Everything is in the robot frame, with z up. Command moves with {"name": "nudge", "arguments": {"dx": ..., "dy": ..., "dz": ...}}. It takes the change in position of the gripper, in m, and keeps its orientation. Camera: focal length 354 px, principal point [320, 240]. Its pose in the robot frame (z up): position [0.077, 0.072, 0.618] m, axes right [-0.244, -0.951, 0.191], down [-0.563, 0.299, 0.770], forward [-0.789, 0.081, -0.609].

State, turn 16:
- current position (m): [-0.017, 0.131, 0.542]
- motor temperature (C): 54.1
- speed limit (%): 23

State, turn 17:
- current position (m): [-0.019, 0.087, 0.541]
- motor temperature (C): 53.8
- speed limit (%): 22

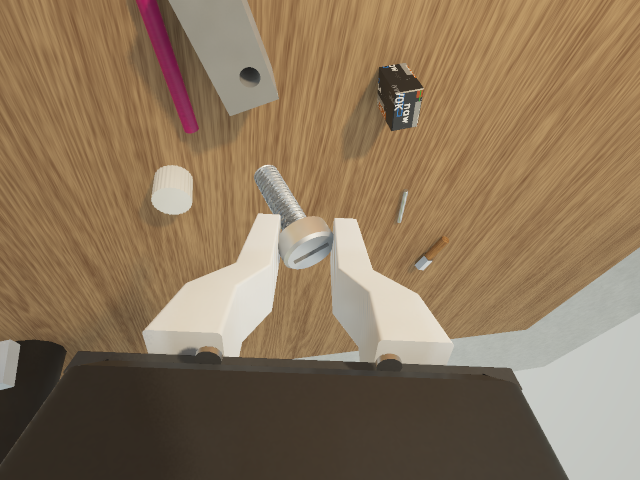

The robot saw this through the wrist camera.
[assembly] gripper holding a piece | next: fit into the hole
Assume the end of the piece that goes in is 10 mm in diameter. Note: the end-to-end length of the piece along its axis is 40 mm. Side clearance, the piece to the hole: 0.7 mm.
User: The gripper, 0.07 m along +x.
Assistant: {"name": "nudge", "arguments": {"dx": 0.070, "dy": 0.000, "dz": 0.000}}
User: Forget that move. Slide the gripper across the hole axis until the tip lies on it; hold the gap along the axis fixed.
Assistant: {"name": "nudge", "arguments": {"dx": -0.005, "dy": 0.002, "dz": 0.000}}
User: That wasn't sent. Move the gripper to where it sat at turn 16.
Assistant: {"name": "nudge", "arguments": {"dx": 0.002, "dy": 0.044, "dz": 0.001}}
